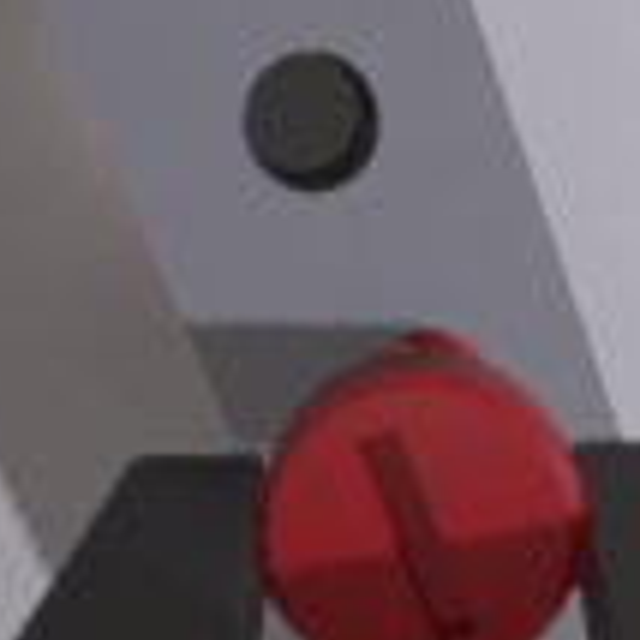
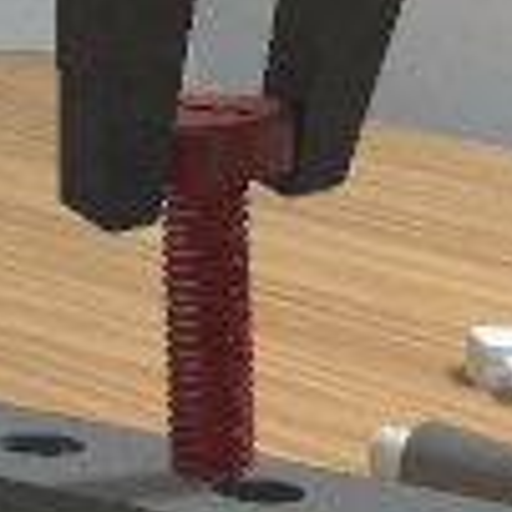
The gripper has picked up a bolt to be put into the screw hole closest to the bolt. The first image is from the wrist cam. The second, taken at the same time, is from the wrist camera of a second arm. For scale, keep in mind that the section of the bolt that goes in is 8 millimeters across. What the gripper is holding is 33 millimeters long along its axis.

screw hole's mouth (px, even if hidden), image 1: (443, 463)
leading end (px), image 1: (428, 387)
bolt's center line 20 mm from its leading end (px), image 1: (423, 466)
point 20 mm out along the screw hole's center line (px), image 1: (488, 553)
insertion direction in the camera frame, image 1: [-0.09, -0.32, 0.94]
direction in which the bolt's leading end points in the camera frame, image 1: [0.04, -0.33, 0.94]
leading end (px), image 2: (212, 467)
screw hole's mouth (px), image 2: (259, 491)
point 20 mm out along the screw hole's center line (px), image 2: (275, 269)
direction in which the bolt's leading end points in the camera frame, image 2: [0.03, 0.98, 0.21]
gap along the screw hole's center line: 1.0 mm
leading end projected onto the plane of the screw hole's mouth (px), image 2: (212, 478)
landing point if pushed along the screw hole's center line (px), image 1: (426, 384)
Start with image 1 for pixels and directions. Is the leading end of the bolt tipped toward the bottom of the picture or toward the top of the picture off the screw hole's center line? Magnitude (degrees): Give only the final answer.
0.4° up
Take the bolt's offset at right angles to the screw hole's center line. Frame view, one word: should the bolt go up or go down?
down
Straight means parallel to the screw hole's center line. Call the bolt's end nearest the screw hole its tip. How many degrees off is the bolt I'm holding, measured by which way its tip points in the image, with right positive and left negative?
7.3°
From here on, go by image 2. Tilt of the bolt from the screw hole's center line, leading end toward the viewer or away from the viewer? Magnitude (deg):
5.0° away
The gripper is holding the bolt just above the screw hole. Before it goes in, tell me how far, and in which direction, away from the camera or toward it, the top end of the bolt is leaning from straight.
5.0 degrees, toward the camera
